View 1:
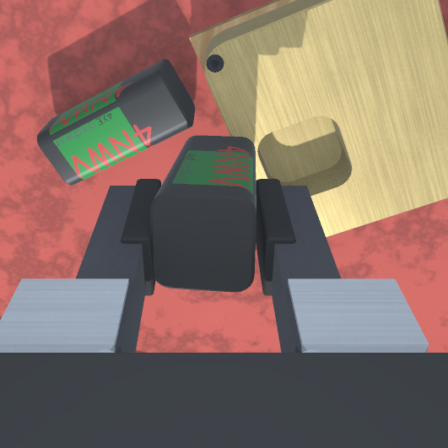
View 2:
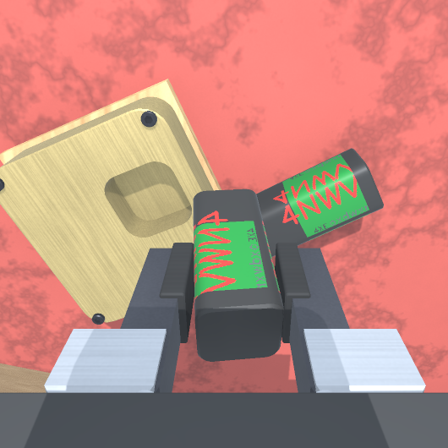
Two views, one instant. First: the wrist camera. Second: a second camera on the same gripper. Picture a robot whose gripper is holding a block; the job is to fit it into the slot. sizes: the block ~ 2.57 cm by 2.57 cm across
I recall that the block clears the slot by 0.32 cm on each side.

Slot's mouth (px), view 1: [305, 160]
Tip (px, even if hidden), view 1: [219, 169]
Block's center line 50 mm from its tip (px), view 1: [205, 230]
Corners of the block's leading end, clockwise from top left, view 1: [186, 136], [253, 138], [251, 201], [186, 199]
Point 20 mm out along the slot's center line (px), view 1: [315, 186]
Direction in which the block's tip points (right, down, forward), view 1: [0.10, -0.22, 0.97]
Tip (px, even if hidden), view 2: [225, 214]
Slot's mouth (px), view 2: [148, 201]
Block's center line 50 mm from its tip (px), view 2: [237, 315]
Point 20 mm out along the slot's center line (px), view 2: [139, 225]
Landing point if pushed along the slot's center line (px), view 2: [225, 203]
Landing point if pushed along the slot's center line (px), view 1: [219, 157]

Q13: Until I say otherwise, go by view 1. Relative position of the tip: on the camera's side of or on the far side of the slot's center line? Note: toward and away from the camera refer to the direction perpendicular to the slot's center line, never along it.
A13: Camera's side

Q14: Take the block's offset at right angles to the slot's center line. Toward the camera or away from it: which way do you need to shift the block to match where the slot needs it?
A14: Away

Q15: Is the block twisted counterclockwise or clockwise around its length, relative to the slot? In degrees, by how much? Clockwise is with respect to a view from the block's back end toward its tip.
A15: Clockwise, 23°

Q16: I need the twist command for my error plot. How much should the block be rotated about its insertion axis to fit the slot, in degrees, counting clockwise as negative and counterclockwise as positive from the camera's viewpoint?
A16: 23°

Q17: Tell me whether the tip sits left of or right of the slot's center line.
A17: Left

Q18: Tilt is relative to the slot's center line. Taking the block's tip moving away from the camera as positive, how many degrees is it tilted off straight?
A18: 10°

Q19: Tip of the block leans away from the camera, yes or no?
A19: Yes

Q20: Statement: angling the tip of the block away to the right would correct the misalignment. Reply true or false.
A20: false

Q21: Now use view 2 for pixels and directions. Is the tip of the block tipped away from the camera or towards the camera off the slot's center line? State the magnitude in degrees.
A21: Towards, 8°

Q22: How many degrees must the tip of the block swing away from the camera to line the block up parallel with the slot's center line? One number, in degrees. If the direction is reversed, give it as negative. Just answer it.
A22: +8
